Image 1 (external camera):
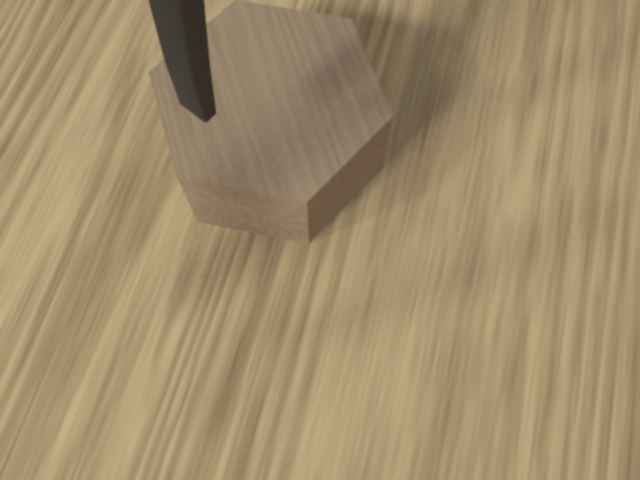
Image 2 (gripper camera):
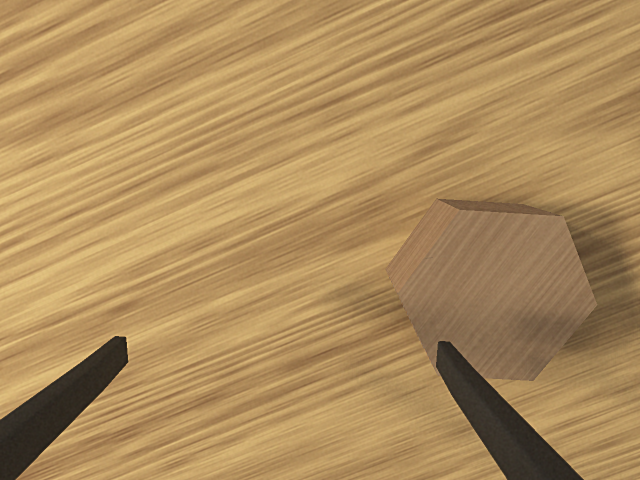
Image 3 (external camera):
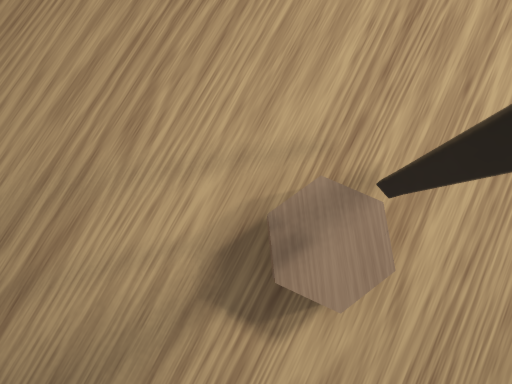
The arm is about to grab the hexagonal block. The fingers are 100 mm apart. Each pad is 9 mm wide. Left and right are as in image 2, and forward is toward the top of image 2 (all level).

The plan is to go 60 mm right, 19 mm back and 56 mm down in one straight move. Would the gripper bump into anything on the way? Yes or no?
Yes
